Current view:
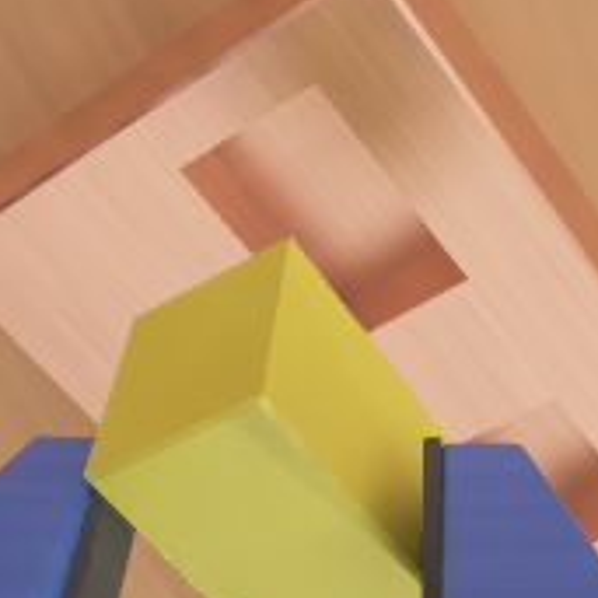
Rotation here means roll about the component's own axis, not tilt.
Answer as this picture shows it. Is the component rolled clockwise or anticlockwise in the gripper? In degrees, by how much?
31° anticlockwise
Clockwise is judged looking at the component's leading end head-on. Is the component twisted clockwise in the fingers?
Yes
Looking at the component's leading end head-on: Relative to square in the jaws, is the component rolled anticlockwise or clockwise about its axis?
Clockwise
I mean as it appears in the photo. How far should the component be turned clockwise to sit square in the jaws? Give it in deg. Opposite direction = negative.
31
